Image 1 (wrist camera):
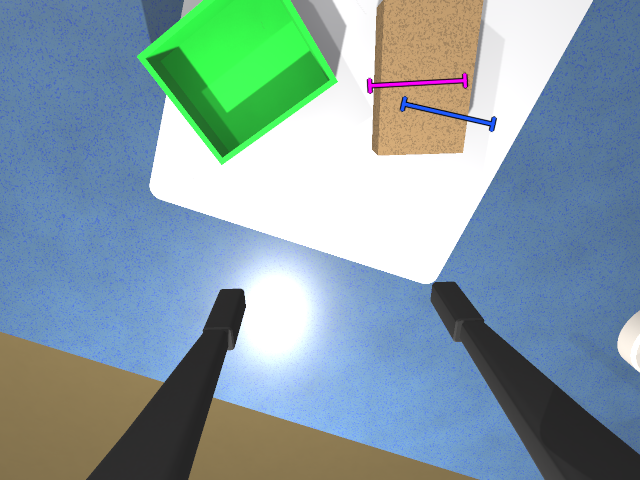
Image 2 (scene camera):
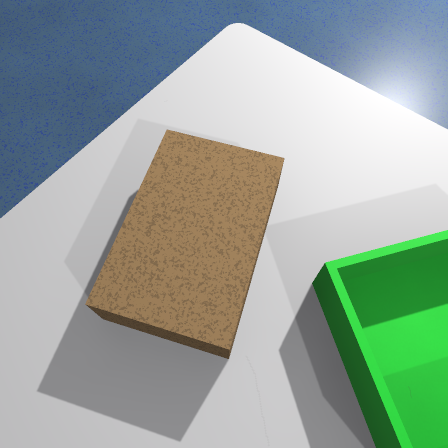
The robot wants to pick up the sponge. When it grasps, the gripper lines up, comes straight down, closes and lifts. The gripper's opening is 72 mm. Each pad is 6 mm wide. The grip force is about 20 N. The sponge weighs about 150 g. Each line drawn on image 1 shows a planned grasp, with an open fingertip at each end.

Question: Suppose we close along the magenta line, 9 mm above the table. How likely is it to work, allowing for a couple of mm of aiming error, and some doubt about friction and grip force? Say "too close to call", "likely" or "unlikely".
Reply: likely
